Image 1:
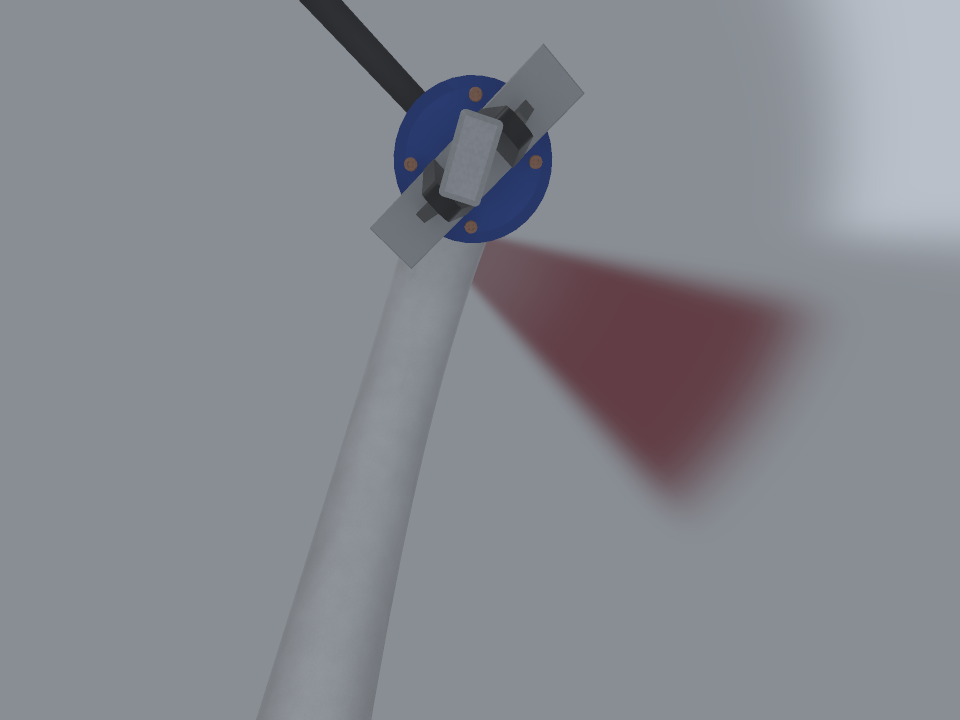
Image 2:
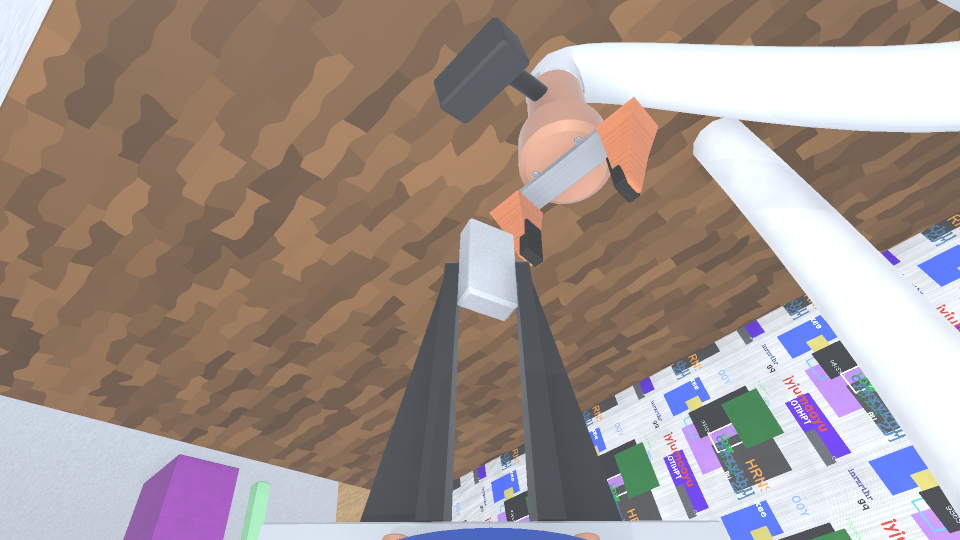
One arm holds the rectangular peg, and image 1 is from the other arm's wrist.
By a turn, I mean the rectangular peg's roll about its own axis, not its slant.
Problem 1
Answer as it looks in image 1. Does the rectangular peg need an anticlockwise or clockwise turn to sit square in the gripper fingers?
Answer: clockwise
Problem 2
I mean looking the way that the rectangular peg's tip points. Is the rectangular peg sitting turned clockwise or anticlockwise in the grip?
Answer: clockwise
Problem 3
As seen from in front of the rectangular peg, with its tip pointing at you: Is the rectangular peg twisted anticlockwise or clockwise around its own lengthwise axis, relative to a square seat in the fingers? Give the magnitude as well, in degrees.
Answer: 28 degrees anticlockwise
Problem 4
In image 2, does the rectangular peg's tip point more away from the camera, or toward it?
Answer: away
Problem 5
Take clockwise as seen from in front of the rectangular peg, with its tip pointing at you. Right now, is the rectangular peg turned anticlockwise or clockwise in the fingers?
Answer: anticlockwise
